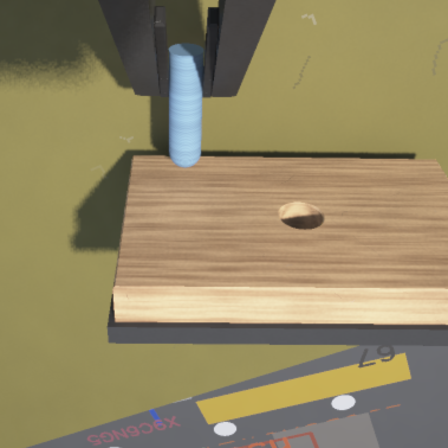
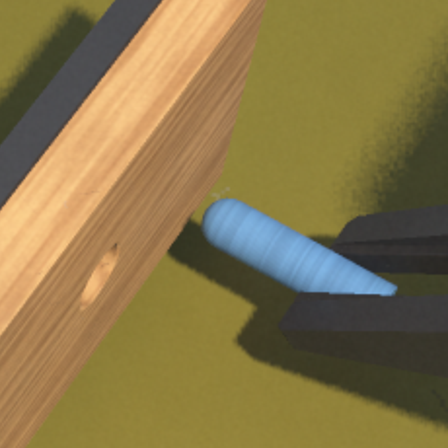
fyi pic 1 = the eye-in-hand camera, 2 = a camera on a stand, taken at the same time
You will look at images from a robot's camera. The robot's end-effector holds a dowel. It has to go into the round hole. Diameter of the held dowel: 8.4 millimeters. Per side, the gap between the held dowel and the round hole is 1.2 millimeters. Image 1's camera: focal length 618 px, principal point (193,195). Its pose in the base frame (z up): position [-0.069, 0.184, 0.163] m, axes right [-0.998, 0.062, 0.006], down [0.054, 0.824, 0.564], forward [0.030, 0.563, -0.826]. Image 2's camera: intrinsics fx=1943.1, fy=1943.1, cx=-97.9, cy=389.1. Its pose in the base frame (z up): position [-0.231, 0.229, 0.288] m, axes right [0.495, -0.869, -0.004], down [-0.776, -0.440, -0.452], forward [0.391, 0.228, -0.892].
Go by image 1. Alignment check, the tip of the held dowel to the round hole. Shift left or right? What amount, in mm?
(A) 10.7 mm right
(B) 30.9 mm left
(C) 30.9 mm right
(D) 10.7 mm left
C

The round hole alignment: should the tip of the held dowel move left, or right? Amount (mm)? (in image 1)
Right, 30.9 mm

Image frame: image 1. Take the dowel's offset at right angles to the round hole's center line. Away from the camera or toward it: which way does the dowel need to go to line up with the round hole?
toward

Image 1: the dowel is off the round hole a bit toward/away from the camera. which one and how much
away, 14.0 mm

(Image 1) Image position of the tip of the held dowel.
(184,165)

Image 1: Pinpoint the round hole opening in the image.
(301,215)

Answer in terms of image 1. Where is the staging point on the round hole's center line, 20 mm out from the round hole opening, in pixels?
(311,145)

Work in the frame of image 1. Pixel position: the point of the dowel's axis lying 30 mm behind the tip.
(186,58)

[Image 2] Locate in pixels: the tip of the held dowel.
(205,212)

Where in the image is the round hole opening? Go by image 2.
(100,276)

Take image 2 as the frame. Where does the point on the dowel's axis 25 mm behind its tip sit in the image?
(342,287)

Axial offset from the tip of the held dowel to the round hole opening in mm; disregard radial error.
3.7 mm

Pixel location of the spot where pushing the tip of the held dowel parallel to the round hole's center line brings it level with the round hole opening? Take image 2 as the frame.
(185,201)

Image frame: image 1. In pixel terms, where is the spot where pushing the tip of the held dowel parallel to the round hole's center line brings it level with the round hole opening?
(184,176)
